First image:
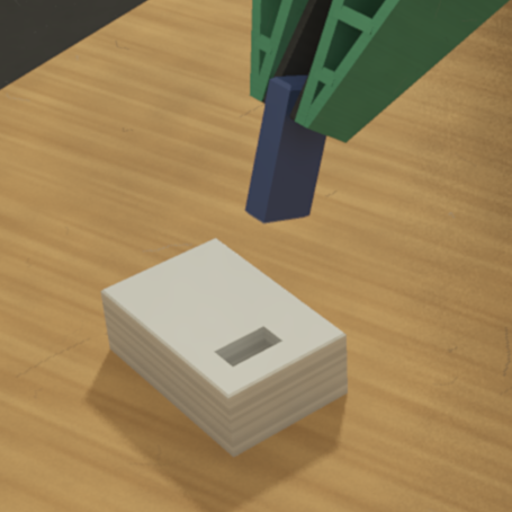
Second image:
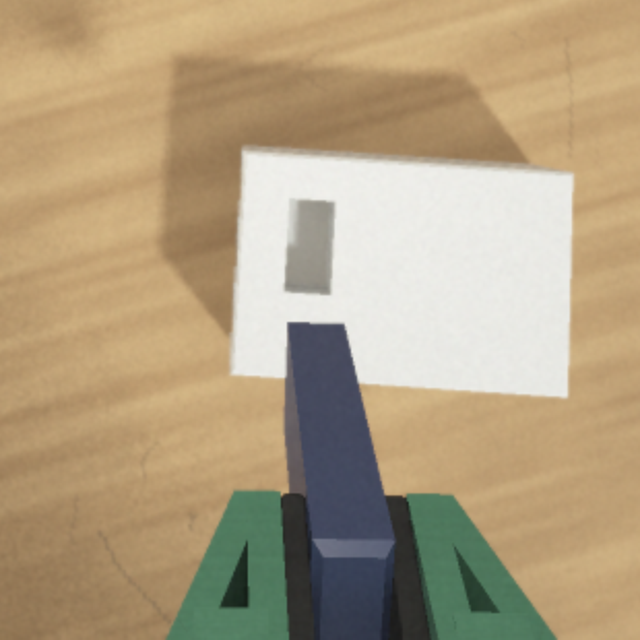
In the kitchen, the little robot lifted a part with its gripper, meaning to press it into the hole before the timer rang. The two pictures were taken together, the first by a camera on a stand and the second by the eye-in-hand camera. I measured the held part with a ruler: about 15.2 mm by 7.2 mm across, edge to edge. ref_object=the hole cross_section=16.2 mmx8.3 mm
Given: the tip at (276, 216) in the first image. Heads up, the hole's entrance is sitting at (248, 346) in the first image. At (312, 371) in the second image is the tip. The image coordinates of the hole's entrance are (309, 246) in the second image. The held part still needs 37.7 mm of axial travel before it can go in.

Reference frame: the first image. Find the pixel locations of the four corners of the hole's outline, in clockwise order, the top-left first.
(213, 351), (263, 326), (282, 340), (232, 367)

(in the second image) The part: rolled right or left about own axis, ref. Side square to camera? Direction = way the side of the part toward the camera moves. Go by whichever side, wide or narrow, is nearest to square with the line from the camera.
right

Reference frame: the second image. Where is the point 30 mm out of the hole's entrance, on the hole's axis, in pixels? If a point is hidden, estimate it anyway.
(330, 284)

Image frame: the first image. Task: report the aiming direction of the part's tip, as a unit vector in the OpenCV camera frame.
[-0.24, 0.87, 0.44]

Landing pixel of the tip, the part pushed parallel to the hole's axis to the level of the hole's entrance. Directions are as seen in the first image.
(283, 336)

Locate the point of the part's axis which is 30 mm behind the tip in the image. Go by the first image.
(300, 100)

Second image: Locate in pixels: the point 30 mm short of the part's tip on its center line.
(343, 572)

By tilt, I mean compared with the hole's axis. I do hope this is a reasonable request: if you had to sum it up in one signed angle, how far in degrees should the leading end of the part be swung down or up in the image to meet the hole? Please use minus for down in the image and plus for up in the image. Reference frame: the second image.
-18°

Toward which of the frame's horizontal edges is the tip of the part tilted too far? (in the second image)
Toward the top edge

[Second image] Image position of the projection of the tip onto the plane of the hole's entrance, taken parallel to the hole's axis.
(291, 301)

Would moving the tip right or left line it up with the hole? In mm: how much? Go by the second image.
right, 3.3 mm

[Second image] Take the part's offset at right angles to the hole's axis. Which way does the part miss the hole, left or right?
left

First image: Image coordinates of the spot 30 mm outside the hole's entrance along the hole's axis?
(241, 251)

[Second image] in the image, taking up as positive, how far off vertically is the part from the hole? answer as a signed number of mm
-9.3 mm

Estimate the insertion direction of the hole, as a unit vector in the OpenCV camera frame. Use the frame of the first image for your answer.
[-0.03, 0.77, 0.64]

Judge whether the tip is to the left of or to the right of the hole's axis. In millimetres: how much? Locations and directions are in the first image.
right, 9.3 mm

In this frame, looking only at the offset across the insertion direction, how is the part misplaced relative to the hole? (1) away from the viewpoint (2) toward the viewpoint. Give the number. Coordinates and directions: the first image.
1

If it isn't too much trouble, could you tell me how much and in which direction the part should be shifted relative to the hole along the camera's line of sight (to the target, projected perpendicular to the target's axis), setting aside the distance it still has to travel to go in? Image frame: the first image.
3.2 mm toward the camera
